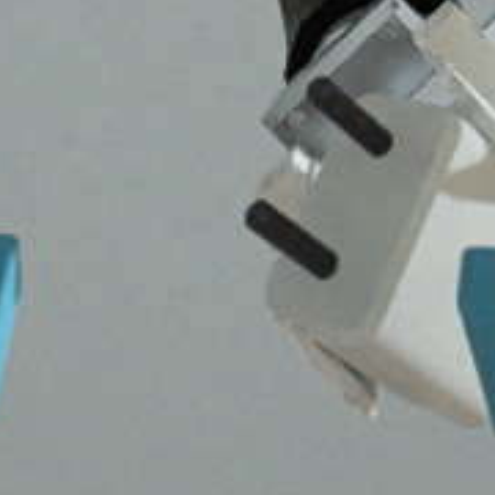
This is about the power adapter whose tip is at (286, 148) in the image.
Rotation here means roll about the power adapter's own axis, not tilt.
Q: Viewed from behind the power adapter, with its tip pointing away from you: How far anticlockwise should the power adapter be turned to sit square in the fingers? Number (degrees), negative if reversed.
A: +29

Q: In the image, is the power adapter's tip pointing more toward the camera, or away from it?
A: Toward

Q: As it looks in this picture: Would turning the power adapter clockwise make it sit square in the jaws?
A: Yes

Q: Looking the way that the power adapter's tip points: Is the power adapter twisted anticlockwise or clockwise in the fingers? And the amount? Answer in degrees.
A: 29 deg clockwise
